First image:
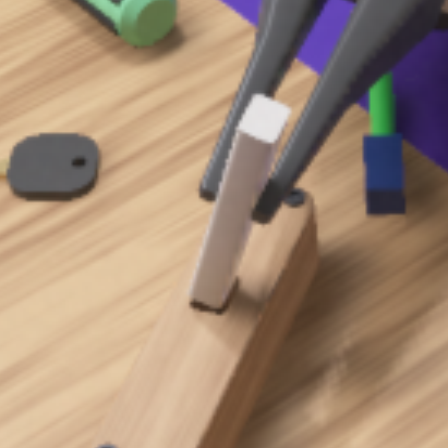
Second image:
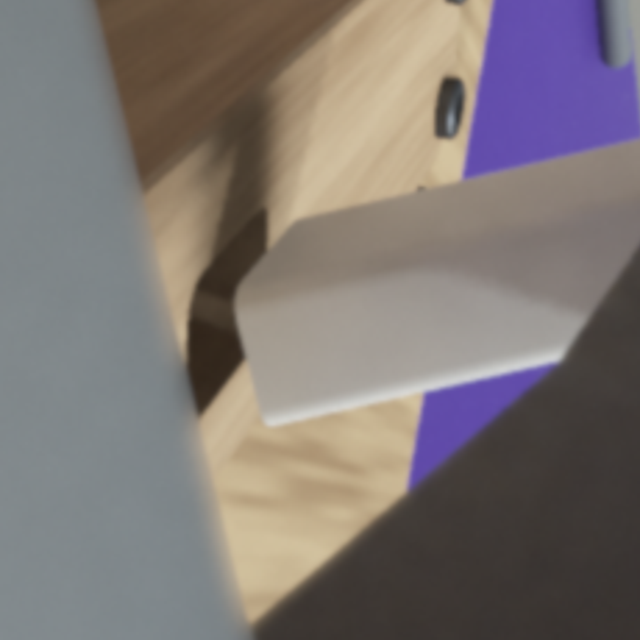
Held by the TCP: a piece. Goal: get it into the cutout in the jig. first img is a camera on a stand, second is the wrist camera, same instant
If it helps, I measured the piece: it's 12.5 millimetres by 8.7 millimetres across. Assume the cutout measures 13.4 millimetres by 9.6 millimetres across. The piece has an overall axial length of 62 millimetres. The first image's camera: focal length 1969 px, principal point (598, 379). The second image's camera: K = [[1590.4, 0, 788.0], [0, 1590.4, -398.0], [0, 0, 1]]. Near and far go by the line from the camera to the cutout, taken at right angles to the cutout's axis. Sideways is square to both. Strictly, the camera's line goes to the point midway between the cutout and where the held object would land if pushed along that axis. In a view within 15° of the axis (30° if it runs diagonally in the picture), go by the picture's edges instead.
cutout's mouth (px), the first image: (215, 292)
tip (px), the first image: (212, 285)
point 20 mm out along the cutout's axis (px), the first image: (206, 235)
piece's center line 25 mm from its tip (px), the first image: (232, 221)
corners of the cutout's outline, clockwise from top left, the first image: (206, 270), (243, 277), (224, 315), (187, 308)
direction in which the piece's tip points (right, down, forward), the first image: [-0.34, 0.56, 0.76]
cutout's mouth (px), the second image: (227, 314)
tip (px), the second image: (285, 317)
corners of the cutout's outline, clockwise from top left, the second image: (270, 197), (261, 339), (178, 447), (189, 285)
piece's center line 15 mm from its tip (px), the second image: (514, 263)
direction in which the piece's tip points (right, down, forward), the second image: [-0.97, 0.24, 0.03]
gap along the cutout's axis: 3.4 mm
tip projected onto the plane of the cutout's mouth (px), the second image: (231, 312)
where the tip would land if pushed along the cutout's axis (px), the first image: (213, 294)
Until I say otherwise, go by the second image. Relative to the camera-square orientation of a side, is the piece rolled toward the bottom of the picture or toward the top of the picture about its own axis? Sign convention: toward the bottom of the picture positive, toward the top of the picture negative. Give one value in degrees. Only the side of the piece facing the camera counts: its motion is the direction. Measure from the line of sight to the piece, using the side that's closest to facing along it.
+20
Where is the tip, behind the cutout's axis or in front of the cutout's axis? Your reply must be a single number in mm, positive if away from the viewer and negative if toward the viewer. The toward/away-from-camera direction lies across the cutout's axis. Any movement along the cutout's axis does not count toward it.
+0.7
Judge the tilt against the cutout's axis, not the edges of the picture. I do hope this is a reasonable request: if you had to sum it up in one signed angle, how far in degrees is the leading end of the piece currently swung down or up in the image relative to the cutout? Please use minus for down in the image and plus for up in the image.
-16°
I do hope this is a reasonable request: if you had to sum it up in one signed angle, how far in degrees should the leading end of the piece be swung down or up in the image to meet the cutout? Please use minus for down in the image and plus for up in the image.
+16°
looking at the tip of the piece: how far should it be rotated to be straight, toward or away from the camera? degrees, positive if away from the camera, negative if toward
-8°
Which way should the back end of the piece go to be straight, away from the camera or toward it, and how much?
Away from the camera, 8 degrees.
